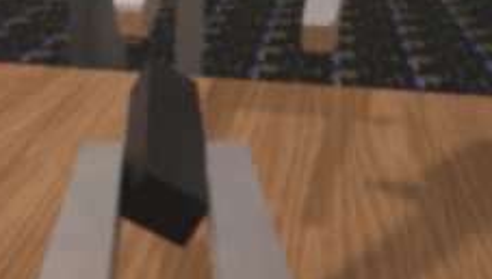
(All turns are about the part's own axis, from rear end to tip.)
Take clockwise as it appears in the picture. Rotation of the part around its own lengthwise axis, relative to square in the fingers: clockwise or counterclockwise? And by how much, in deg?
29.7 degrees clockwise
